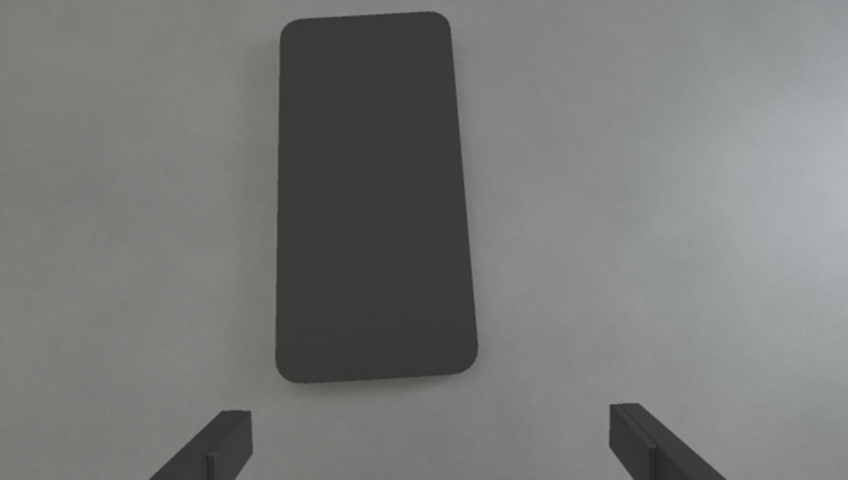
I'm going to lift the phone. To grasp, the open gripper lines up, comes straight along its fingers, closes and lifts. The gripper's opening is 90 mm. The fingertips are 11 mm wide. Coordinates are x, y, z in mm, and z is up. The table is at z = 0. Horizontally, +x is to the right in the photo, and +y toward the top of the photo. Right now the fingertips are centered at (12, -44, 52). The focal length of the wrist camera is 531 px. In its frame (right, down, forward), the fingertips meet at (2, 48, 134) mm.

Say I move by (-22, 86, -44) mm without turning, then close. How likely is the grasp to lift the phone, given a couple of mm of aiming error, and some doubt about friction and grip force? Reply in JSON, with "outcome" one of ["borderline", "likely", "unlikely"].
{"outcome": "borderline"}

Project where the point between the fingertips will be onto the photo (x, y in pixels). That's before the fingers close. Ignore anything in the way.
(371, 178)

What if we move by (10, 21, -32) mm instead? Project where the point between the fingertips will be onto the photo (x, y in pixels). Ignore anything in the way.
(460, 350)

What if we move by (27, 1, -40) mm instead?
(512, 417)

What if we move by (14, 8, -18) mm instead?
(480, 396)

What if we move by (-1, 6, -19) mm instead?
(428, 401)

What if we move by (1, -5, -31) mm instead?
(433, 436)
